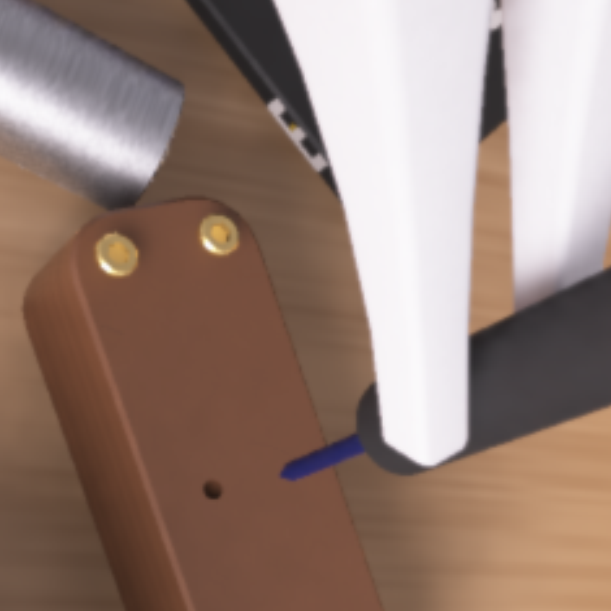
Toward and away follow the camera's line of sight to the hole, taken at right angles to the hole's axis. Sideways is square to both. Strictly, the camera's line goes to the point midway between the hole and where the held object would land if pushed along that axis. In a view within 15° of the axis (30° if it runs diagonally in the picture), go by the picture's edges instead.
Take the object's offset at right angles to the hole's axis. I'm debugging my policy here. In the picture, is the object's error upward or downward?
Downward
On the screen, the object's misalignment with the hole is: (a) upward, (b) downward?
(b) downward
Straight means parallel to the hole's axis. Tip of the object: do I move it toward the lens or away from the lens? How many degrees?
Toward the lens, 2°
